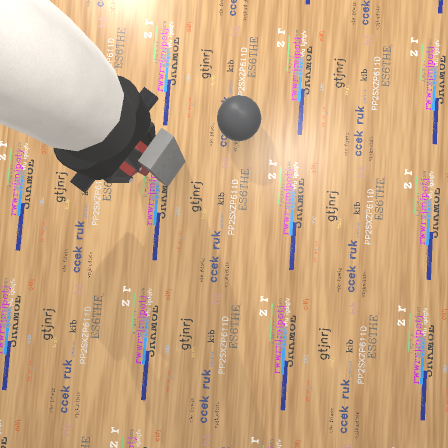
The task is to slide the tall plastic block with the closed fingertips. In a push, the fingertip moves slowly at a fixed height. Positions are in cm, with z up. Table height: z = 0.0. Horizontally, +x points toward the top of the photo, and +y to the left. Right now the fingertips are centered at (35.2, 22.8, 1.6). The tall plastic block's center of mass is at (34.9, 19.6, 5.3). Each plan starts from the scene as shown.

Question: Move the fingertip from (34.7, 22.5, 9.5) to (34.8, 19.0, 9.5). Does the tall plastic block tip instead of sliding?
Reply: Yes

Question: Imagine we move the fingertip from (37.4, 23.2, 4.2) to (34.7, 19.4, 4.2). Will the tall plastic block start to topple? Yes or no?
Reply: Yes

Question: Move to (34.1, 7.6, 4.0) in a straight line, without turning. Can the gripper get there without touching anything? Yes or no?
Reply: No
